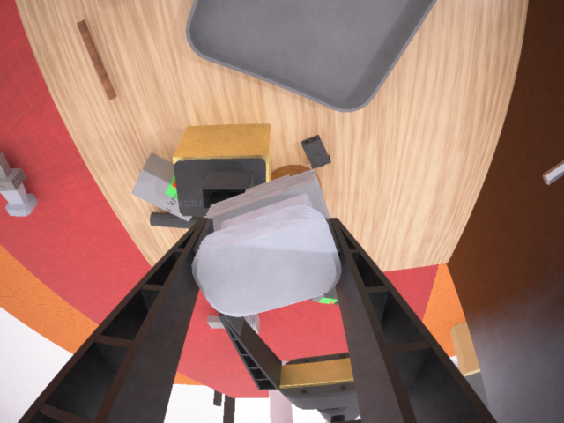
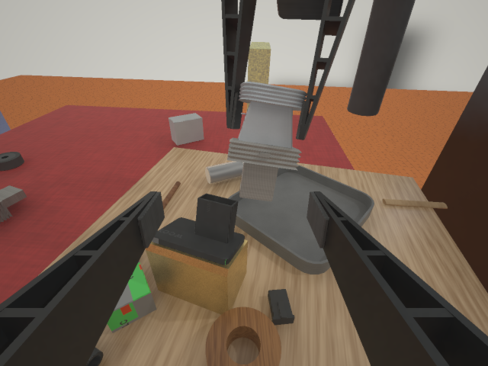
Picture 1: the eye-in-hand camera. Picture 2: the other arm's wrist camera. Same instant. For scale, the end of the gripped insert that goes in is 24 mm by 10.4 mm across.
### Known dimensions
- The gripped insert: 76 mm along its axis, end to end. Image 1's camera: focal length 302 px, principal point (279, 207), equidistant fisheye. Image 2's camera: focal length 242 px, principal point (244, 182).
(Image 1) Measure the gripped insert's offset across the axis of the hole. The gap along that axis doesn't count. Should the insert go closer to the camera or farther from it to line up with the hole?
Farther

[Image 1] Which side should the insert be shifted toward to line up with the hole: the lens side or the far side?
the far side

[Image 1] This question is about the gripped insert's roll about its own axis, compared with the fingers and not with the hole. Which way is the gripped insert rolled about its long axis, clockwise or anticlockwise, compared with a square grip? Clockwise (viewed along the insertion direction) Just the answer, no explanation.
anticlockwise

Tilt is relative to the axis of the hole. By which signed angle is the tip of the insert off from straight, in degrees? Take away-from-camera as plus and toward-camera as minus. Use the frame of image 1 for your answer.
+1.7°

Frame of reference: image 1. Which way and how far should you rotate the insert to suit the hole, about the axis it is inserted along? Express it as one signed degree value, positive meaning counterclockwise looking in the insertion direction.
-20.1°

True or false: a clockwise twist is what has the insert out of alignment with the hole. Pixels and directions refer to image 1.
False

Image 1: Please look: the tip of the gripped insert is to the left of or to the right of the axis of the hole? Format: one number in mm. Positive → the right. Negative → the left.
23

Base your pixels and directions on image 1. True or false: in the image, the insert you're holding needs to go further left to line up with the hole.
True

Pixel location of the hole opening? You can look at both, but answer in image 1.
(224, 198)

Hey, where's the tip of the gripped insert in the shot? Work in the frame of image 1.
(270, 190)

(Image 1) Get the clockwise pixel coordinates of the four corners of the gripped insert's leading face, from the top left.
(247, 189), (288, 174), (294, 191), (254, 205)

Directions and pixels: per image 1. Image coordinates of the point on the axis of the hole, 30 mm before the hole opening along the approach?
(214, 223)

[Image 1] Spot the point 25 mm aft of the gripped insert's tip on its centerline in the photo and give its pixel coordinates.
(269, 208)

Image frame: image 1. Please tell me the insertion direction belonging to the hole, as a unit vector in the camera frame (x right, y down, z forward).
[0.00, -0.41, 0.91]

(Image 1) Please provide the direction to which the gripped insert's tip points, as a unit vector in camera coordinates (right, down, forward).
[-0.01, -0.38, 0.92]

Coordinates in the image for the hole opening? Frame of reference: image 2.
(218, 199)

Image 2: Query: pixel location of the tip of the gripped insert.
(255, 197)

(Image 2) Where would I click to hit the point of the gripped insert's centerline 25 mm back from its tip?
(260, 164)

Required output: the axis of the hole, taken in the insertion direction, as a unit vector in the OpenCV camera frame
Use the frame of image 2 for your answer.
[-0.14, 0.96, 0.26]

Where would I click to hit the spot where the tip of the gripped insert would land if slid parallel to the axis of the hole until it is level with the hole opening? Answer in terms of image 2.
(254, 204)

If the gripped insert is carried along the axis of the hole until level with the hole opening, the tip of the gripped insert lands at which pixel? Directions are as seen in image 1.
(271, 186)
